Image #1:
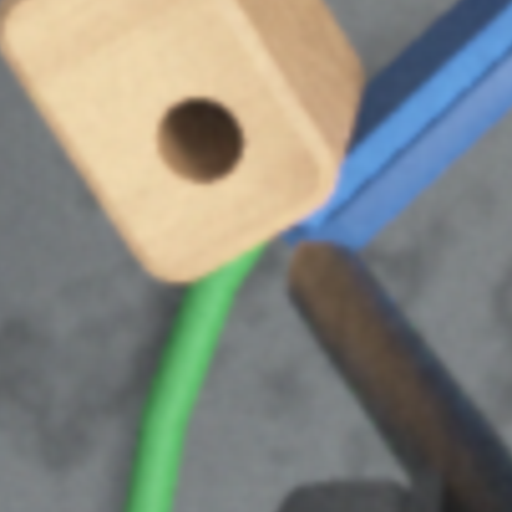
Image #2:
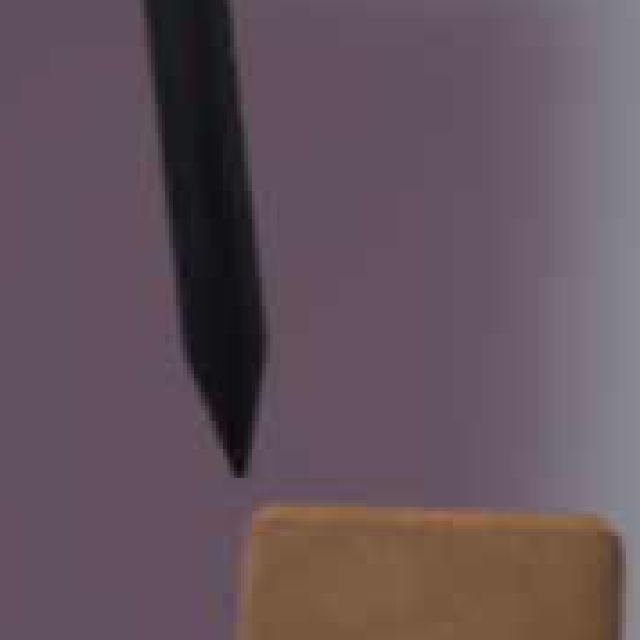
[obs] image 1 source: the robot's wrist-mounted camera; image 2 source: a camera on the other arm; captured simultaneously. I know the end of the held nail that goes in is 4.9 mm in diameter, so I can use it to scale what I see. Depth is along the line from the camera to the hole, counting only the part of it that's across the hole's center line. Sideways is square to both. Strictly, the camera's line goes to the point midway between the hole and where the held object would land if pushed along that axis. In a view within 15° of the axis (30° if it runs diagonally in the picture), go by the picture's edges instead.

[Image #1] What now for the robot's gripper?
Swing the held nail's rear end 15 degrees left and 7 degrees away from the camera, pivoting on its leading end. Shift the held nail 8.0 mm left and 3.2 mm toward the camera. Then slide it straight in.
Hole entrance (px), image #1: (200, 140)
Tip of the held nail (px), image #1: (301, 247)
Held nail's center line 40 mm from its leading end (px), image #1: (469, 479)
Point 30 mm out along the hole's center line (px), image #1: (124, 297)
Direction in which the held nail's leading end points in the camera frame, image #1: [-0.29, -0.34, 0.89]
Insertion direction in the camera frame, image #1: [0.00, -0.37, 0.93]
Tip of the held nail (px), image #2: (240, 477)
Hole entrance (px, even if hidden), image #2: (389, 523)
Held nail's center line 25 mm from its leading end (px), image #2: (190, 37)
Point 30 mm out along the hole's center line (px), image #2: (420, 32)
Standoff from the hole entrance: 1.9 mm
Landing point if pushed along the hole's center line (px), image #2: (238, 511)
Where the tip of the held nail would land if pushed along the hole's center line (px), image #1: (304, 237)

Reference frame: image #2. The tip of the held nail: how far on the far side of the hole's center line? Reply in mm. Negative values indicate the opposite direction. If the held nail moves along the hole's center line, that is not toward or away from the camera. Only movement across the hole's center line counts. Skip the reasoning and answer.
-0.6
